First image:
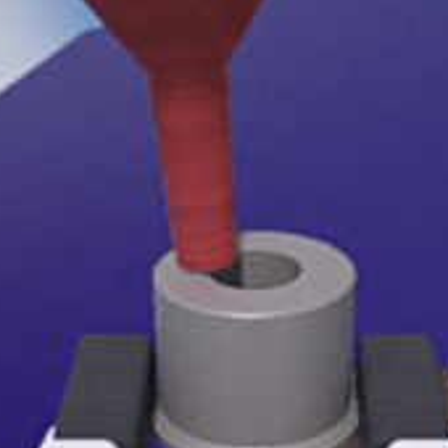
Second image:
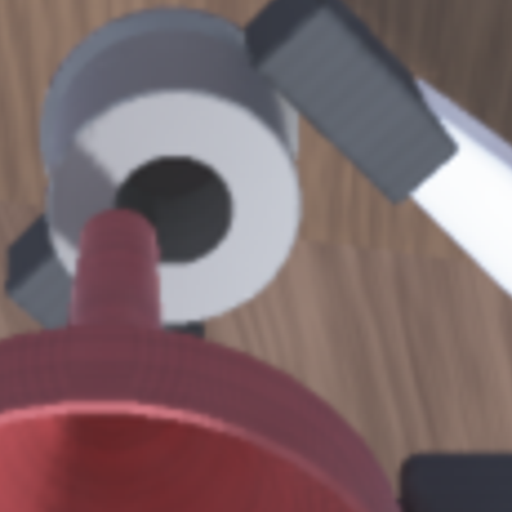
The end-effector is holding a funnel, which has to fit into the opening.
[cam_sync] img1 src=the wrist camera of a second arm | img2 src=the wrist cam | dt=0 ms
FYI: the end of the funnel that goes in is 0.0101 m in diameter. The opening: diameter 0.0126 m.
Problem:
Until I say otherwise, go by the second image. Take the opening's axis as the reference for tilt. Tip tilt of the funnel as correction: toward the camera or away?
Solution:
As correction, the tip should be tilted 5° away from the camera.
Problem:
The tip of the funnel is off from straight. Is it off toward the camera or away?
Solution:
toward
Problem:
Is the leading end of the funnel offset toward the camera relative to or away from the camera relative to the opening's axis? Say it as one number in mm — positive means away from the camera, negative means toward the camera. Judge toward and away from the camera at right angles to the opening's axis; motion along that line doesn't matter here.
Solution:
3
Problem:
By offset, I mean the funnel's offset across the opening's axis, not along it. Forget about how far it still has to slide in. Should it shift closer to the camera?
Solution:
Yes
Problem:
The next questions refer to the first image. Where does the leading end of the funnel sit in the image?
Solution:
(206, 257)
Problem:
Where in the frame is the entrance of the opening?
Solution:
(254, 269)
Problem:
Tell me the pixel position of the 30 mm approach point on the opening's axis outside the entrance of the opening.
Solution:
(252, 40)
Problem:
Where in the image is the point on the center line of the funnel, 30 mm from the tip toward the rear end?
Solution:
(182, 33)
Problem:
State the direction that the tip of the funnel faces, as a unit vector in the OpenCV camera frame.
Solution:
[0.07, 0.88, 0.47]
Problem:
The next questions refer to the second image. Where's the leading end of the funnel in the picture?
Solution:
(117, 242)
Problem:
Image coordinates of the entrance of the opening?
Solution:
(173, 211)
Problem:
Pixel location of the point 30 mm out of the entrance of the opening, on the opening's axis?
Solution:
(181, 346)
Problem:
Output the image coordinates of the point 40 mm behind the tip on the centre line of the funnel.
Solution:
(110, 469)
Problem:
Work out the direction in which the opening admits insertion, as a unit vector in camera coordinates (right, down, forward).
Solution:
[0.01, -0.50, 0.87]
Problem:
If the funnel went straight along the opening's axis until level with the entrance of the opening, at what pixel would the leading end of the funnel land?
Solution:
(117, 238)
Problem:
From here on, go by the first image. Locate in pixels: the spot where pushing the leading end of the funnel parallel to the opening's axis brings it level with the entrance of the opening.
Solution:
(206, 263)
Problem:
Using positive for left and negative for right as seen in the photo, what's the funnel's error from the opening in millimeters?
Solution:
+6 mm
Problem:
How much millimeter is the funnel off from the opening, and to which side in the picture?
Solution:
6 mm to the left
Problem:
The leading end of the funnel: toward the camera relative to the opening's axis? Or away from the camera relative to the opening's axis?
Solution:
away
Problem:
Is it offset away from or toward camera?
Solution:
Away
